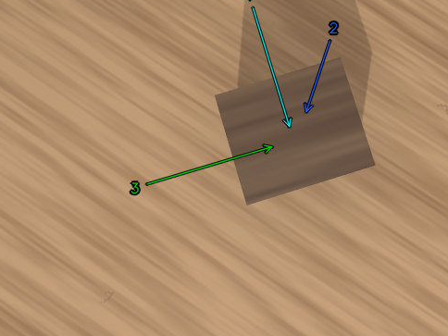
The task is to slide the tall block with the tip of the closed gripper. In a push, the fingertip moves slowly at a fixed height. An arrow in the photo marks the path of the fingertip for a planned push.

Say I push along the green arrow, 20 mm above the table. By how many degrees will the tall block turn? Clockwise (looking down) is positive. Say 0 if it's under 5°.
0

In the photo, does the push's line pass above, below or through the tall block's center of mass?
Through it

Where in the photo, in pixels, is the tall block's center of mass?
(294, 137)

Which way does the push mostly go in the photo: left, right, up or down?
right
